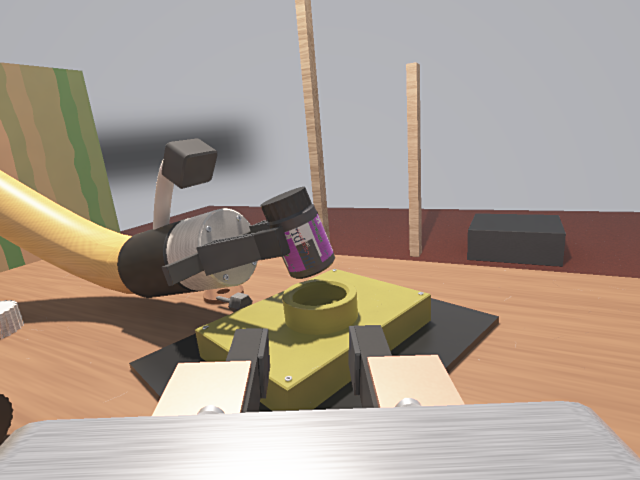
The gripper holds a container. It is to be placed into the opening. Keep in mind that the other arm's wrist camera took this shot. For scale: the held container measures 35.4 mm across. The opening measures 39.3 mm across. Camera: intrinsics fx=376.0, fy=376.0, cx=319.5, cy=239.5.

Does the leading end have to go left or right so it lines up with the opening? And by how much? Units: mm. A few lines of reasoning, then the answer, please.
Leading end at (313, 268), opening at (319, 292)
Gap along the axis ≈ 16.0 mm
Pushed straight in, it lands at (315, 288)
Its miss has a component of 3.5 px left
Scale that way ≈ 1.38 px/mm
Offset = 3.5 / 1.38 = 2.5 mm
Final answer: right, 2.5 mm
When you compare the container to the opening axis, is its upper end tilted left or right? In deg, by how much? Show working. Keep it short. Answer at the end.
Leading end at (313, 268)
50 mm back along its center line: (286, 204)
If it were straight, that would be at (307, 200)
The difference has a component of 21.1 px left
At about 1.45 px/mm, that's 21.1 / 1.45 = 14.6 mm
Its upper end leans asin(14.6 / 50) = 17° that way, so its leading end points right
Final answer: left, 17°
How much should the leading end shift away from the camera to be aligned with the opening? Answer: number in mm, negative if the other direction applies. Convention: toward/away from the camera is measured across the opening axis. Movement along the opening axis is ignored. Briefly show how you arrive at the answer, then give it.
Leading end at (313, 268), opening at (319, 292)
Gap along the axis ≈ 16.0 mm
Pushed straight in, it lands at (315, 288)
Its miss has a component of 4.1 px farther from the camera
Scale that way ≈ 0.55 px/mm
Offset = 4.1 / 0.55 = 7.5 mm
Final answer: -7.5
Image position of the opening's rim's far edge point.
(318, 281)
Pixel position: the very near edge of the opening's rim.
(320, 304)
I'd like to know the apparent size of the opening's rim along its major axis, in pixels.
55 px
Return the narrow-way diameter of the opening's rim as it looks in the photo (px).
22 px
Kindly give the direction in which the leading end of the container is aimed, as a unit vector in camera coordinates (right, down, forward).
[0.37, 0.90, 0.25]
